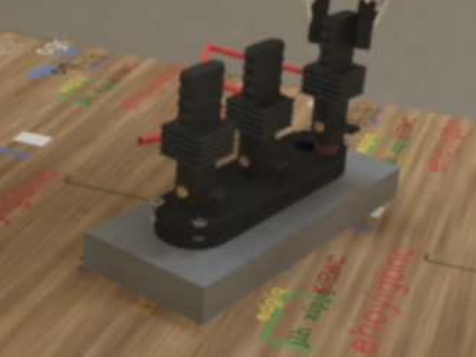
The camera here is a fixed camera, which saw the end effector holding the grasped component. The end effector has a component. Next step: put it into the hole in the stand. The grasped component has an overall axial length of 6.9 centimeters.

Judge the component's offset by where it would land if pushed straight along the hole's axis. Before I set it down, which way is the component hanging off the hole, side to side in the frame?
Right
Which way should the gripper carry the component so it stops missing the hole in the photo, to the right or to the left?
It should carry it to the left.
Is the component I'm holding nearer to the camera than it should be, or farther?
It's nearer than it should be.
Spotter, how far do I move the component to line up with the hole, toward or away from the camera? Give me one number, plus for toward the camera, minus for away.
-5.9 mm
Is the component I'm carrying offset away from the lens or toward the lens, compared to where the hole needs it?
It's offset toward the lens.
